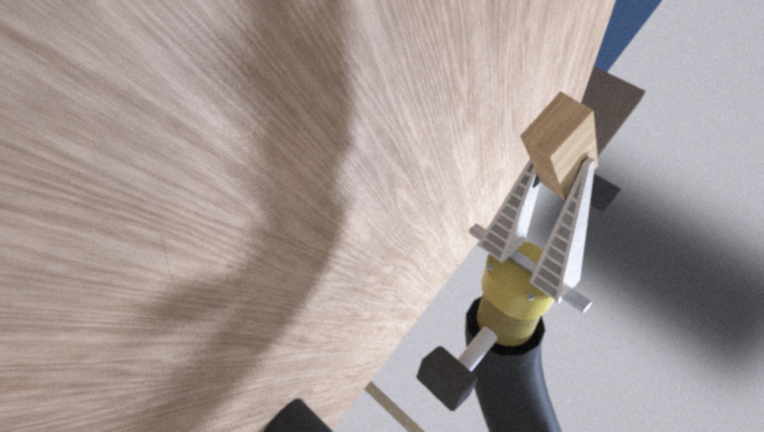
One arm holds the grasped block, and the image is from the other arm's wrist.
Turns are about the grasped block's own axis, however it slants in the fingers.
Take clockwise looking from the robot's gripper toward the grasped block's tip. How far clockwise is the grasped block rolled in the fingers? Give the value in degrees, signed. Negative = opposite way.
-7
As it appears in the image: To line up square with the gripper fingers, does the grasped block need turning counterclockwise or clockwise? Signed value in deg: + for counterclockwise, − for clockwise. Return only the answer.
7
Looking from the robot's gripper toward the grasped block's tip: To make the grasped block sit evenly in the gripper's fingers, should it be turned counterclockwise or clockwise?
Clockwise
